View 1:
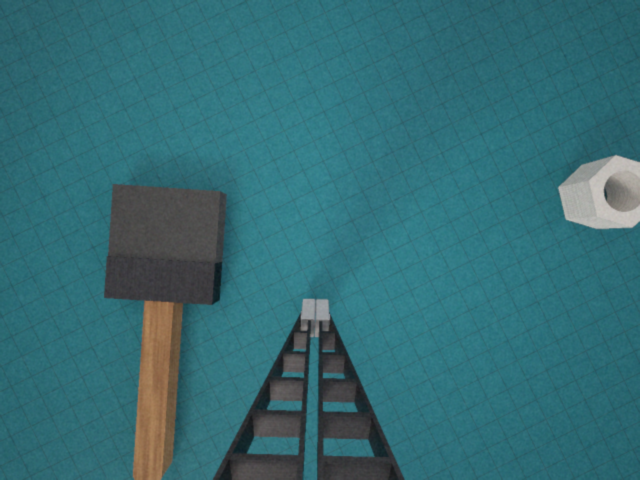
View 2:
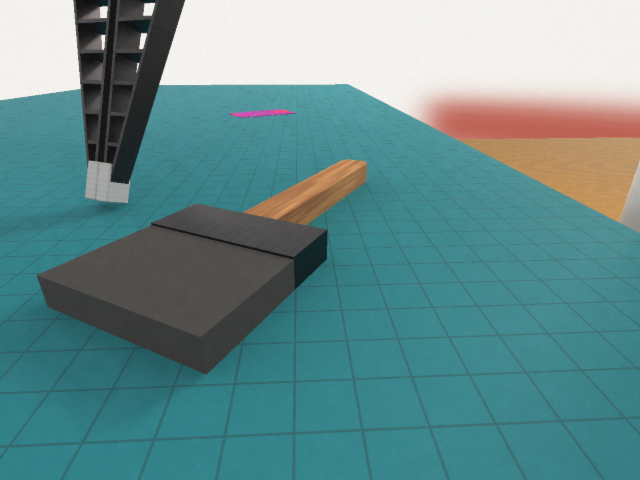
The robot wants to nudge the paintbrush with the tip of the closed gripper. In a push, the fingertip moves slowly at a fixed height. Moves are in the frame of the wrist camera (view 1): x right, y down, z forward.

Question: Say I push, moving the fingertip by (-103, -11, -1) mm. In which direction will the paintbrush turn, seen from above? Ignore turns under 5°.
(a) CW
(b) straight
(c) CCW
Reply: b

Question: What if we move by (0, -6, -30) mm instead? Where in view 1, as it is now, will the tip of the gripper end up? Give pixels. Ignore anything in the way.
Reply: (314, 311)
